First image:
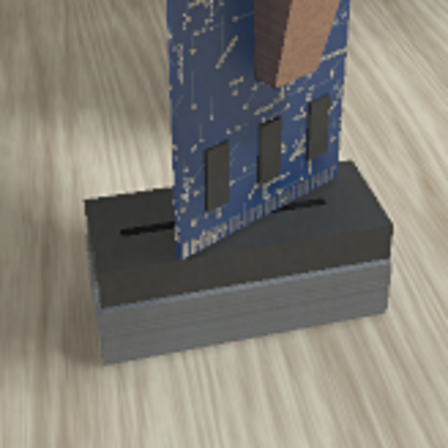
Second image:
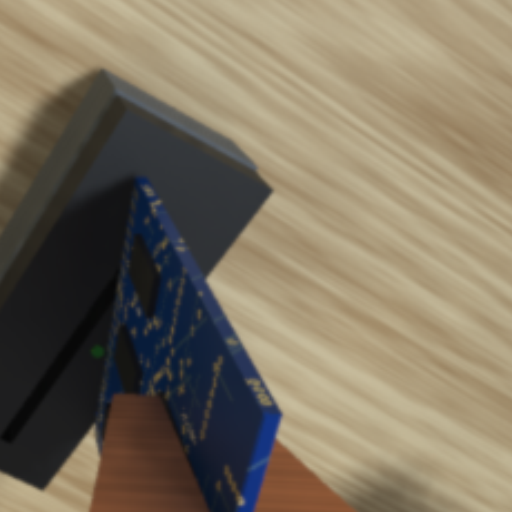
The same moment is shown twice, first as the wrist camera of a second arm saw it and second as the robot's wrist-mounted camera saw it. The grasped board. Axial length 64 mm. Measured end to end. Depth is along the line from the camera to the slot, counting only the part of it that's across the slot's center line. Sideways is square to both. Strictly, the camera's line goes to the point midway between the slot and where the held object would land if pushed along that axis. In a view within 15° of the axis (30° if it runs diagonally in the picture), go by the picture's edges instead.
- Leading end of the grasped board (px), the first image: (261, 215)
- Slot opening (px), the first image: (225, 216)
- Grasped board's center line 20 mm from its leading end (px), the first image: (263, 138)
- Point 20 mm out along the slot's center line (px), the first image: (225, 140)
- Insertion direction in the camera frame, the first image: [0.00, 0.86, 0.51]
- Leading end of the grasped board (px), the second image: (117, 315)
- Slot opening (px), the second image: (76, 340)
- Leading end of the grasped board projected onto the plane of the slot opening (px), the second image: (116, 311)
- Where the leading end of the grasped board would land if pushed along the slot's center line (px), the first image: (261, 219)

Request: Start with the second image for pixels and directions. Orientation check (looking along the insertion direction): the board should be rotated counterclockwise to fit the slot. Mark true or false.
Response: False

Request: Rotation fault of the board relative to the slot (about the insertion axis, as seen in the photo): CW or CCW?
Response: CCW

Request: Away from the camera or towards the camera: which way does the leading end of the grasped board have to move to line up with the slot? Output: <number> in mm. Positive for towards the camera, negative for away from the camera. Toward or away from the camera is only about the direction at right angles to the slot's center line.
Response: -3

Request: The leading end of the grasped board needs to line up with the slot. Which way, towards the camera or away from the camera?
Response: Away

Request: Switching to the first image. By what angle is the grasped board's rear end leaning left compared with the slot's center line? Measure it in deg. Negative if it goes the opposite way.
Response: 0

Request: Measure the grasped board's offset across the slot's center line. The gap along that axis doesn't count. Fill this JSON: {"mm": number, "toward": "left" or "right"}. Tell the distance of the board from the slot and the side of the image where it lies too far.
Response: {"mm": 8, "toward": "right"}

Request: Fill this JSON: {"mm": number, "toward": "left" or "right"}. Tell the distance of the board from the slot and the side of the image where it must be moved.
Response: {"mm": 8, "toward": "left"}
